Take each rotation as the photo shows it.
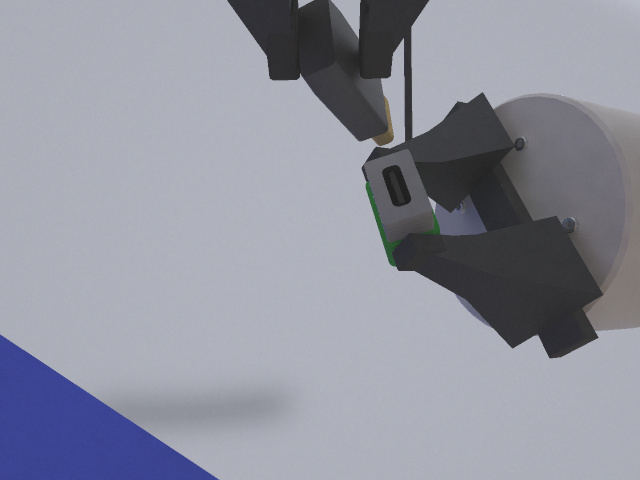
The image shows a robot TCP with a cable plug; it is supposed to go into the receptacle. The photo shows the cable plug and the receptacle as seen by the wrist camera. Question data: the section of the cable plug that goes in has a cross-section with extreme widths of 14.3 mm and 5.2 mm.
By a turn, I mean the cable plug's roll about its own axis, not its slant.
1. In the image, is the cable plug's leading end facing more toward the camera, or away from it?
Away
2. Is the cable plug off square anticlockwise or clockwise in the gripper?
Anticlockwise
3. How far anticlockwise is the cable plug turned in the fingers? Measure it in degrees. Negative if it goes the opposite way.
5.4
